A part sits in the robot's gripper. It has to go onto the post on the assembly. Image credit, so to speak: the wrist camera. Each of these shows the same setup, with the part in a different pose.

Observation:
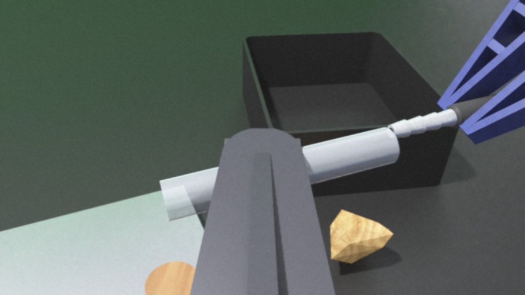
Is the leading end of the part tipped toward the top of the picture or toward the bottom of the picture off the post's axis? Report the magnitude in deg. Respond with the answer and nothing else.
0°
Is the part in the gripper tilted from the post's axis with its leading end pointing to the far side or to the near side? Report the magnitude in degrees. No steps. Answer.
0°
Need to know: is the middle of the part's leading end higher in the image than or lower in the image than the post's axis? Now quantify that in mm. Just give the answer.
lower, 2.9 mm
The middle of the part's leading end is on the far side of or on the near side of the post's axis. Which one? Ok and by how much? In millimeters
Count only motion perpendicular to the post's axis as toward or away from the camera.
near side, 0.2 mm
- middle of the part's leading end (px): [389, 144]
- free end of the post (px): [391, 131]

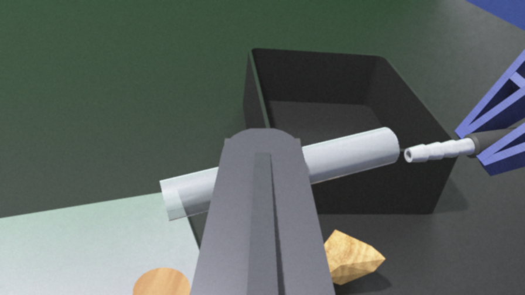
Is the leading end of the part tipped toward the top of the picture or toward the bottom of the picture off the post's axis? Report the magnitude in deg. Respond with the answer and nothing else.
up, 5°
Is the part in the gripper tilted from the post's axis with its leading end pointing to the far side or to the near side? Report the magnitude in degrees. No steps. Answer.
near side, 2°
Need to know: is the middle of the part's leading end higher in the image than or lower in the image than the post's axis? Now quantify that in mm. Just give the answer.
higher, 3.0 mm
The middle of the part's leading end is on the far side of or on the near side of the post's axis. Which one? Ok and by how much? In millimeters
far side, 1.6 mm
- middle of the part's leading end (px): [389, 144]
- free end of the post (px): [408, 155]

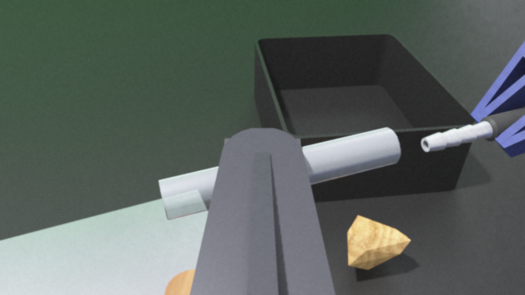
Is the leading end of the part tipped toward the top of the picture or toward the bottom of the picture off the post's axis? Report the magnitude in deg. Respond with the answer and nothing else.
0°
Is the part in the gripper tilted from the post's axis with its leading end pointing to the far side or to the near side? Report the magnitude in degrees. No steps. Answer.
near side, 1°
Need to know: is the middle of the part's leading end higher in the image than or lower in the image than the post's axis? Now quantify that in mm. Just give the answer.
higher, 1.8 mm
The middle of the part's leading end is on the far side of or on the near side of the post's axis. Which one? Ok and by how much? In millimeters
far side, 2.0 mm
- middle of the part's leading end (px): [391, 145]
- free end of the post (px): [425, 144]

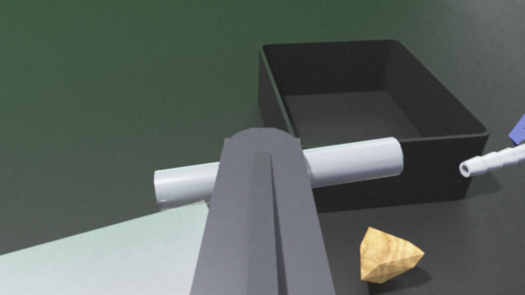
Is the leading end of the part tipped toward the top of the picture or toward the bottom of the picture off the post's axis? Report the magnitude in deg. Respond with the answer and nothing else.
down, 6°
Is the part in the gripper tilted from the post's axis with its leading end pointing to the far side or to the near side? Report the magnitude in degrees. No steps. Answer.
near side, 8°
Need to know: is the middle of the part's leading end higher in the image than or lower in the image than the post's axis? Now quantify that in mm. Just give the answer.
higher, 6.7 mm
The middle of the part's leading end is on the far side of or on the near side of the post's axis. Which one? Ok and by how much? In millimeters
far side, 4.8 mm
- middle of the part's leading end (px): [395, 156]
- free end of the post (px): [464, 169]

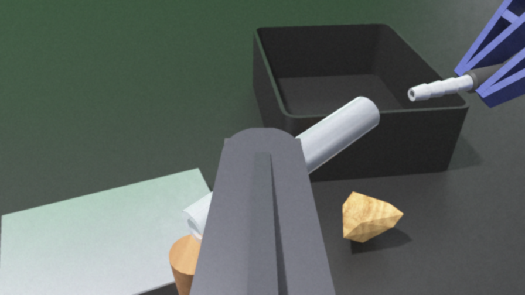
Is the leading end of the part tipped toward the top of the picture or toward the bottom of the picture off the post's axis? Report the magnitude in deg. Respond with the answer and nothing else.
up, 17°
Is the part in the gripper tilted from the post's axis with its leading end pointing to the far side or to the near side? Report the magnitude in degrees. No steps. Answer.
far side, 16°
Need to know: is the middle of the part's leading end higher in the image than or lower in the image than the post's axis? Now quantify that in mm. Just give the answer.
lower, 1.7 mm
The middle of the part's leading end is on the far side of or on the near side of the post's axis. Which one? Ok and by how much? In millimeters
far side, 1.9 mm
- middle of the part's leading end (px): [366, 111]
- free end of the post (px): [411, 94]

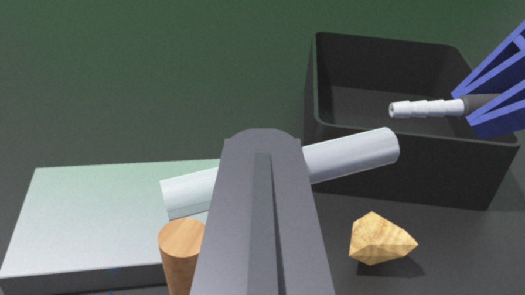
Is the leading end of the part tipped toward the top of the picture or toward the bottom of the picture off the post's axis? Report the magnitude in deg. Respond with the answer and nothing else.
up, 10°
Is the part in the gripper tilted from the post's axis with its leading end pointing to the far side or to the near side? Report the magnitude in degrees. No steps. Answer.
far side, 10°
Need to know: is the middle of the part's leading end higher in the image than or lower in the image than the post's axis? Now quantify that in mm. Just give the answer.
lower, 8.1 mm
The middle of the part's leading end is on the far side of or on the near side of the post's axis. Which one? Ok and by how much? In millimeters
near side, 1.0 mm
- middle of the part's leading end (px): [389, 144]
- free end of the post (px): [391, 110]

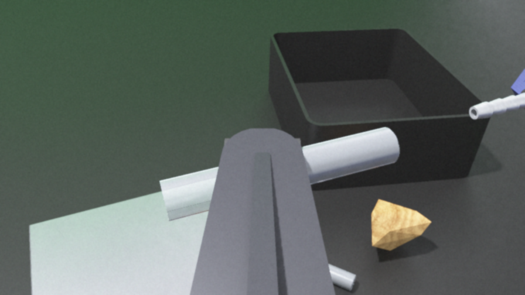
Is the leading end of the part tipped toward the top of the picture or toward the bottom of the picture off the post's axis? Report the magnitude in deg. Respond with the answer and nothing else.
0°
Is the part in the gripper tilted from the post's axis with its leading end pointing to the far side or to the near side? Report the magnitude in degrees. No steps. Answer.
0°
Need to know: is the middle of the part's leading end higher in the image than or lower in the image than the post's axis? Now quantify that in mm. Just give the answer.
lower, 2.6 mm
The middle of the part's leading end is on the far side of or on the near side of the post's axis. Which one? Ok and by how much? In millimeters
near side, 2.4 mm
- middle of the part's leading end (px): [389, 144]
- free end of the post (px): [473, 112]

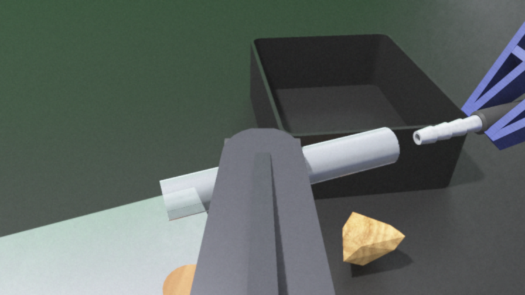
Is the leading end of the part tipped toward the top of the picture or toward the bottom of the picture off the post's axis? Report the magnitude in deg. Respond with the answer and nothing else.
0°
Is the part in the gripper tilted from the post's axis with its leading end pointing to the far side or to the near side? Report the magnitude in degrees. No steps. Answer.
0°
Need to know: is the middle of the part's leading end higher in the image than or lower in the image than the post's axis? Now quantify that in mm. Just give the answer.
0.0 mm
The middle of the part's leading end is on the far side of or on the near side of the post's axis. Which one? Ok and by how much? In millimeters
0.0 mm
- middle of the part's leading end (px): [389, 144]
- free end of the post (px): [417, 138]
